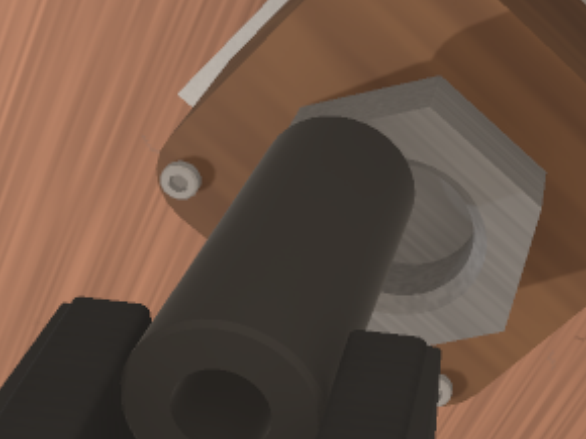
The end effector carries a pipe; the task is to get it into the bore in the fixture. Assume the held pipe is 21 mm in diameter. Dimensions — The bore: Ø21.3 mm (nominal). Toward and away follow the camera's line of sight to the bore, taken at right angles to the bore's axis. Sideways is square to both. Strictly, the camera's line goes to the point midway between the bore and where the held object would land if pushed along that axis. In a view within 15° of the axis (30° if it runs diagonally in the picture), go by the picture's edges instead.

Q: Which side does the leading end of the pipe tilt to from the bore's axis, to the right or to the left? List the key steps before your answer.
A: Leading end at (338, 186)
30 mm back along its center line: (271, 313)
If it were straight, that would be at (279, 314)
The difference has a component of 7.7 px to the left
At about 9.03 px/mm, that's 7.7 / 9.03 = 0.9 mm
Its tail end leans asin(0.9 / 30) = 2° that way, so its leading end points to the right
=> Right

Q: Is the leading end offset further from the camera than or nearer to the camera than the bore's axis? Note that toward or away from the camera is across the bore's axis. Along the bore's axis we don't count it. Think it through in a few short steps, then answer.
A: Leading end at (338, 186), bore at (396, 238)
Gap along the axis ≈ 2.4 mm
Pushed straight in, it lands at (341, 178)
Its miss has a component of 37.5 px nearer to the camera
Scale that way ≈ 6.26 px/mm
Offset = 37.5 / 6.26 = 6.0 mm
=> Nearer

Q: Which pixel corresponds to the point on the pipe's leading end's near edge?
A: (362, 122)

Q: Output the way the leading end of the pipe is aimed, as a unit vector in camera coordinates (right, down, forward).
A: [0.08, -0.39, 0.92]

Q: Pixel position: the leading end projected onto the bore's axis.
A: (393, 247)
